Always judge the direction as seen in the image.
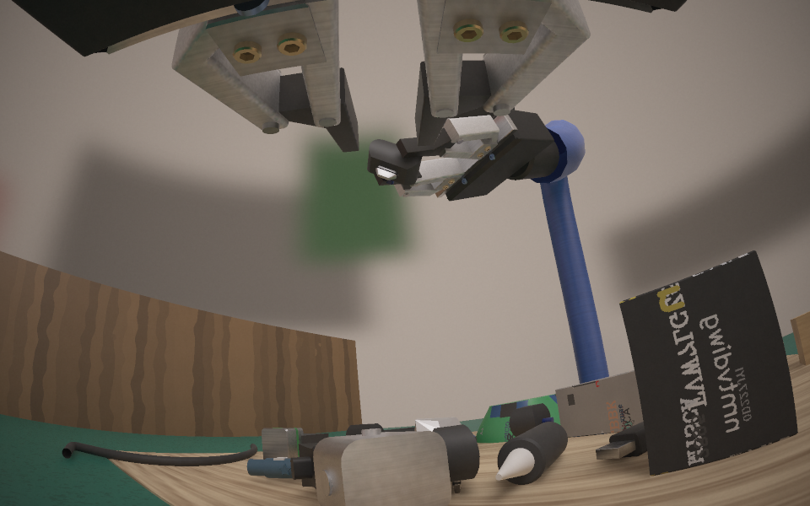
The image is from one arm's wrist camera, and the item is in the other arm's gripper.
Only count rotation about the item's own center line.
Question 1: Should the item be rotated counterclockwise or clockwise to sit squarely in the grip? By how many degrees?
Clockwise, 23.6°
